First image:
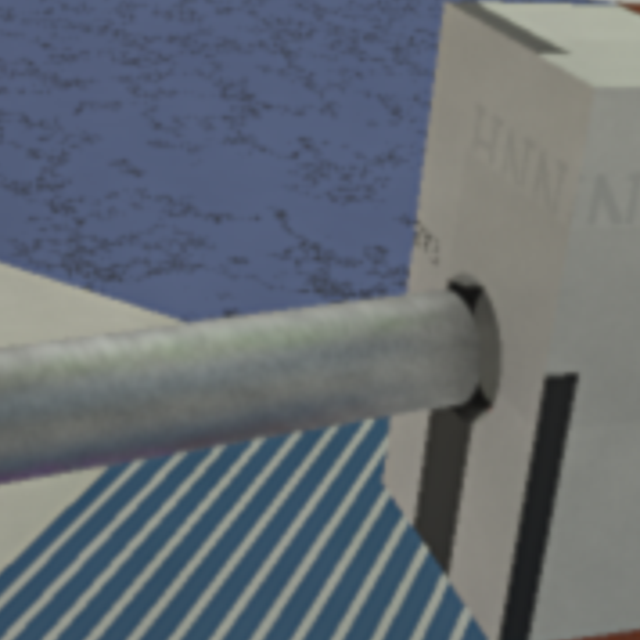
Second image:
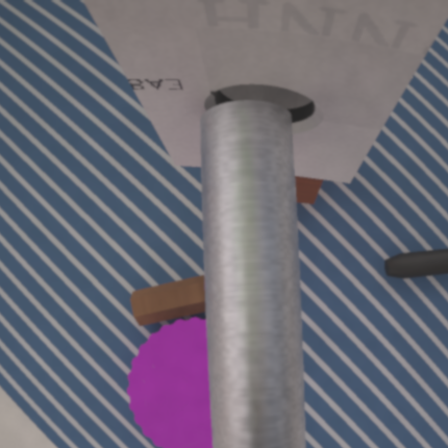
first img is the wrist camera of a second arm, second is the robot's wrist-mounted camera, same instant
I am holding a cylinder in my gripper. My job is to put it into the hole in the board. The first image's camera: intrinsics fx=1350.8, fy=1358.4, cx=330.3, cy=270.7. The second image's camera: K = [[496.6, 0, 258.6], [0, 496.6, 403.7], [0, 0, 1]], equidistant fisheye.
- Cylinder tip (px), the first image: x=448, y=347
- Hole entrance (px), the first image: x=467, y=348
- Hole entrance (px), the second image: x=263, y=111

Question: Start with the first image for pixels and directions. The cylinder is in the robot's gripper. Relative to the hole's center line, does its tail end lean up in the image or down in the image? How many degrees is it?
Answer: Down, 4°
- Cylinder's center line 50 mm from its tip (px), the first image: x=57, y=407
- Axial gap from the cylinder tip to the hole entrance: 1.2 mm
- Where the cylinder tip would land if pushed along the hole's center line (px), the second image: x=246, y=113

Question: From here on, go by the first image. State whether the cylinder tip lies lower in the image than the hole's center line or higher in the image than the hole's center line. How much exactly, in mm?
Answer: Higher, 0.3 mm

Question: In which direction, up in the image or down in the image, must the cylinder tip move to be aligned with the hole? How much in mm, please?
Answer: Down, 0.3 mm
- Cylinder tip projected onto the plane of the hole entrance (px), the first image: x=457, y=346
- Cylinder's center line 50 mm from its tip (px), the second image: x=258, y=437
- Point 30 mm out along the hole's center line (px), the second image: x=241, y=297

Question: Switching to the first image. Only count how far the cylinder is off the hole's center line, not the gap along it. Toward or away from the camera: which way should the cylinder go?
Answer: Toward the camera

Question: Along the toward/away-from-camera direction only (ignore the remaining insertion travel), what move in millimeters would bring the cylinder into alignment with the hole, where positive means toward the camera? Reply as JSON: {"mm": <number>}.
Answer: {"mm": 2.9}
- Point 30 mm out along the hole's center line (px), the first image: x=231, y=364

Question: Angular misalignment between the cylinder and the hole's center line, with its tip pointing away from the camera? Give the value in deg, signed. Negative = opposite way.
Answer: 8
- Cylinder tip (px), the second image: x=245, y=119
